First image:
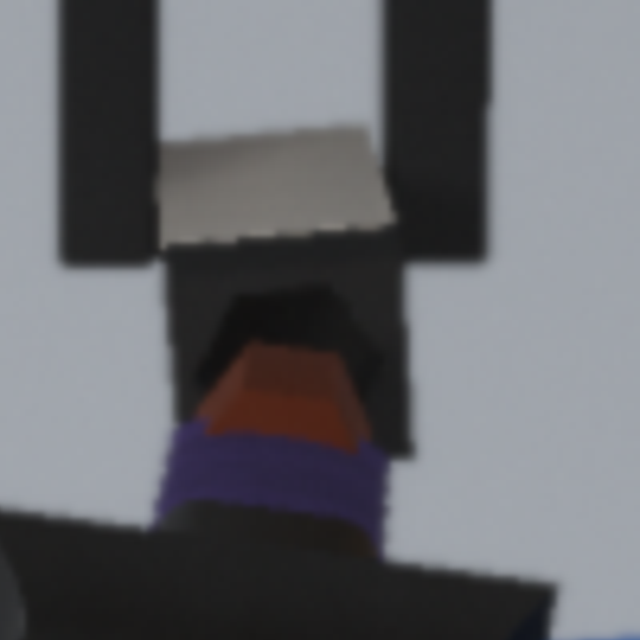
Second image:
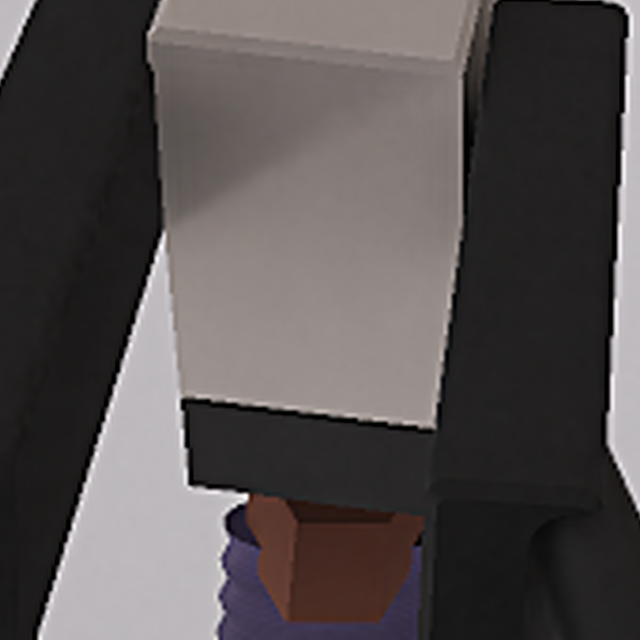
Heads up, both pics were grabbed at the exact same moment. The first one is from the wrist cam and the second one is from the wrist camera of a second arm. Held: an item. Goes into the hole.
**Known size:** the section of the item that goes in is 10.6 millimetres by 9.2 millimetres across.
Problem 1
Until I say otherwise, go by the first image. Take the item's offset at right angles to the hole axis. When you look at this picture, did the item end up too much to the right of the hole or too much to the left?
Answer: left

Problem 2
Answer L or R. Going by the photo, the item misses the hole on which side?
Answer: L

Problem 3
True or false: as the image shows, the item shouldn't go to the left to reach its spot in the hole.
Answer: True

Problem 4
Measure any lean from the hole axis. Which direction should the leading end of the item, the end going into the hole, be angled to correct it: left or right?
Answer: left

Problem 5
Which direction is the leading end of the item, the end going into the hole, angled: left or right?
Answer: right

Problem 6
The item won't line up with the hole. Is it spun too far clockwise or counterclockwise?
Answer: It's spun 11° too far clockwise.

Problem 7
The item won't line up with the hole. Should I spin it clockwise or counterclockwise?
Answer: Spin it 11° counterclockwise.

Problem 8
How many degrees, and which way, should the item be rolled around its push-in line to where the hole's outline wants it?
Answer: 11° counterclockwise.

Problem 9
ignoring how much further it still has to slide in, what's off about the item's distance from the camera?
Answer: it's too far
